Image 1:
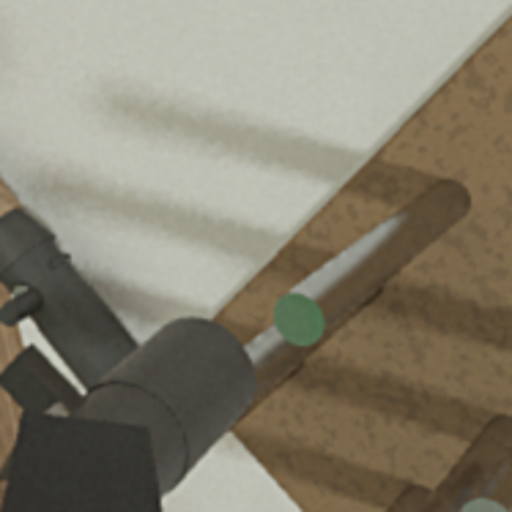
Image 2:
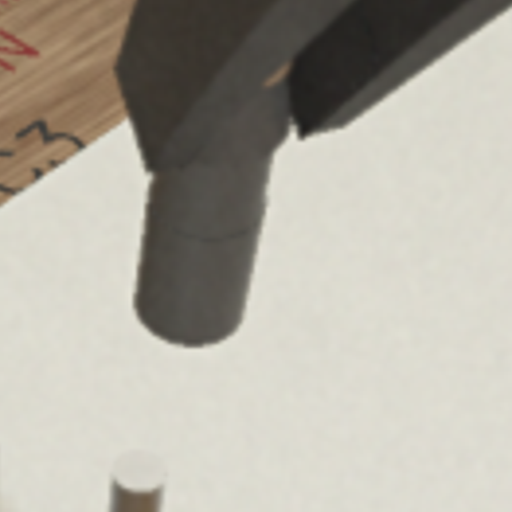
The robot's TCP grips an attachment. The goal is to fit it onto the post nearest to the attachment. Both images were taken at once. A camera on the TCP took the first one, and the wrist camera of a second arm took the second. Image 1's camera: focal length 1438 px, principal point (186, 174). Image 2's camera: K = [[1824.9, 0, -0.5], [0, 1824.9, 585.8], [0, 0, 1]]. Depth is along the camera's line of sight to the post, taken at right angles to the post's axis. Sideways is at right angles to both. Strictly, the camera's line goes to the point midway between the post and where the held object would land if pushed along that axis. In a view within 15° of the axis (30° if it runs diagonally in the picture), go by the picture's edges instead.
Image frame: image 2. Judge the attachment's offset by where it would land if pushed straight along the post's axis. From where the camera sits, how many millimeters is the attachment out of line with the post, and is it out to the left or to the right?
3.9 mm, to the right

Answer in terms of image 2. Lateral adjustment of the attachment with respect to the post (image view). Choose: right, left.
Left
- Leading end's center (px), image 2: (188, 306)
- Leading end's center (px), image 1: (201, 370)
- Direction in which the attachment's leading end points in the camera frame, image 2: [-0.03, 0.55, 0.83]
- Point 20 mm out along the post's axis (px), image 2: (151, 371)
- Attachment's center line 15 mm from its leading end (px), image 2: (202, 224)
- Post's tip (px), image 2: (139, 470)
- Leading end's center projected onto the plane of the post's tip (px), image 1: (304, 292)
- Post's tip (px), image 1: (298, 319)

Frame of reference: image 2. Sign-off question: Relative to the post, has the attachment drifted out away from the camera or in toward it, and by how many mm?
Out away from the camera, 2.1 mm

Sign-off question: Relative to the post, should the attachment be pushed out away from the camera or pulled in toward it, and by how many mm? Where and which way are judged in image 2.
In toward the camera, 2.1 mm
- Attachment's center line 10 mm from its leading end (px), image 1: (166, 404)
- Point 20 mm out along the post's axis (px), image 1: (234, 369)
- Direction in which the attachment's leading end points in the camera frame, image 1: [0.42, -0.29, 0.86]
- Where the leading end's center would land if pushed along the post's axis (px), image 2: (168, 462)
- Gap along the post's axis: 30.7 mm
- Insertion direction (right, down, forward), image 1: [0.49, -0.25, 0.84]

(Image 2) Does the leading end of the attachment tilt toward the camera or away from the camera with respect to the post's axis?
Away
